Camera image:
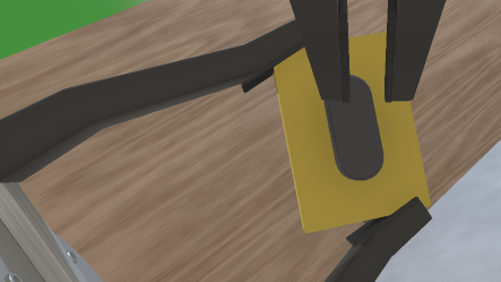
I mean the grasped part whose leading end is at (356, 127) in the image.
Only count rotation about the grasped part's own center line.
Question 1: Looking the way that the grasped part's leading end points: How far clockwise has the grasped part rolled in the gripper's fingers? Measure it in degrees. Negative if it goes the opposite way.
-24
